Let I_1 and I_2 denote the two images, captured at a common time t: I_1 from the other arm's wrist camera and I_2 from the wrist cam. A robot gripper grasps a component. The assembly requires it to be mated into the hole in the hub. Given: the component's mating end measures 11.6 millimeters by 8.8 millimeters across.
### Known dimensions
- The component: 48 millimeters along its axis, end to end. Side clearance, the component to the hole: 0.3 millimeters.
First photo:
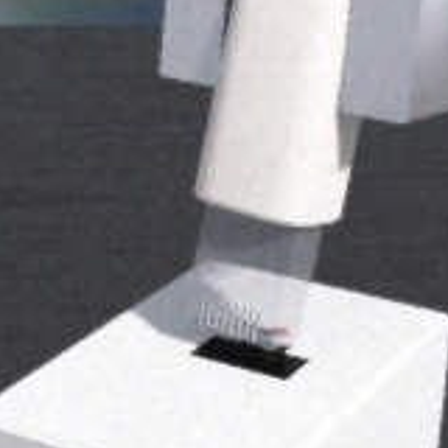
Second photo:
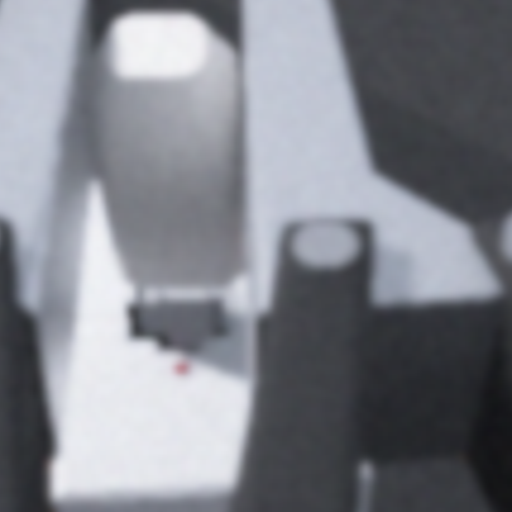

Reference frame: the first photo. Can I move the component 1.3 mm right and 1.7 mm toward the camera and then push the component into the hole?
No. Tilt the component's rear end 7° left and 8° toward the camera, pivoting on its lower end. Twist it 5° counterclockwise, as seen from its rear end. Then make that move, and guide it straight in.
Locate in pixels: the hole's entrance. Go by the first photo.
(249, 357)
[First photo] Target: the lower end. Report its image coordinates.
(239, 332)
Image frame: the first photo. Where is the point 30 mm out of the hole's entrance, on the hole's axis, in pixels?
(268, 109)
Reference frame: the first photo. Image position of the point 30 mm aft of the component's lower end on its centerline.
(292, 81)
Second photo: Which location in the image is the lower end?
(192, 312)
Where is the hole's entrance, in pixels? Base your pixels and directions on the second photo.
(176, 319)
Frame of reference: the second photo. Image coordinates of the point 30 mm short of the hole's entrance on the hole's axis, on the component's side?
(168, 139)
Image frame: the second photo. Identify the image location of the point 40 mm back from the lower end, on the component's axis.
(163, 102)
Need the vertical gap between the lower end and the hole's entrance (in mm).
2.3 mm
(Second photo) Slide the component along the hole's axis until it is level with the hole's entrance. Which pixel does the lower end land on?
(192, 324)
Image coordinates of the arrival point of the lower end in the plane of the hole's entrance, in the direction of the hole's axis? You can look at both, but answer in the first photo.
(238, 350)
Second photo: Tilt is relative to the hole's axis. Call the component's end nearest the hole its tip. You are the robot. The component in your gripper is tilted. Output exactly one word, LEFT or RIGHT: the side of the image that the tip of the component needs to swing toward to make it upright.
LEFT
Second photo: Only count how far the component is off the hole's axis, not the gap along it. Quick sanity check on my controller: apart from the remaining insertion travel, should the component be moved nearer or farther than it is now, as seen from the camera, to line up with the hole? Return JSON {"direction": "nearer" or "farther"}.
{"direction": "farther"}
